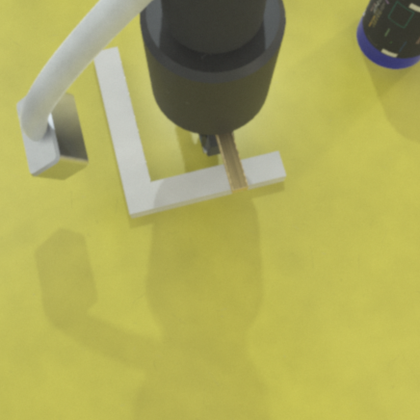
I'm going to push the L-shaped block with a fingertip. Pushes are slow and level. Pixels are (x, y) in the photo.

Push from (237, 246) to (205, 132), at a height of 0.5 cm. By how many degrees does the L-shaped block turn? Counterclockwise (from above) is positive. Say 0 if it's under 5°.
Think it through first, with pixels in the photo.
In the photo, it goes mostly up.
The center of mass is at (163, 151).
The push's line passes right of the center of mass.
Pushing up, right of the center of mass, turns it counterclockwise.
Answer: 28
